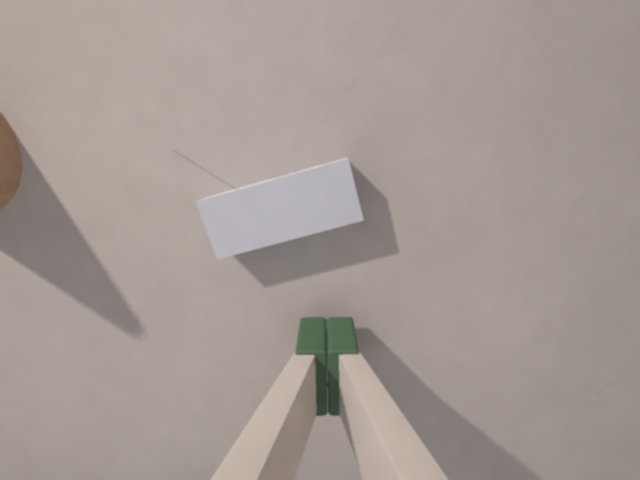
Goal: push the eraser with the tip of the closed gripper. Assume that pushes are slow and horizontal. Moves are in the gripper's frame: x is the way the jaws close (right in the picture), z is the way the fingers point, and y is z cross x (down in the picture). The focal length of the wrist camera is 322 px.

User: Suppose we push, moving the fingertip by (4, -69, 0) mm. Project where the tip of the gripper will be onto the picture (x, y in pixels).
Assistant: (336, 175)

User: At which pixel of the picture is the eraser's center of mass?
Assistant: (282, 208)

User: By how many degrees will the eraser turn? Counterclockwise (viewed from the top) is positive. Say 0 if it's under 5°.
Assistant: 48

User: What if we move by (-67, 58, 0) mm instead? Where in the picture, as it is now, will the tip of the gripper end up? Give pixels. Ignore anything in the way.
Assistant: (185, 456)

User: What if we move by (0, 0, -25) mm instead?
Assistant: (327, 387)

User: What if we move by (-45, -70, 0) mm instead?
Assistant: (199, 175)
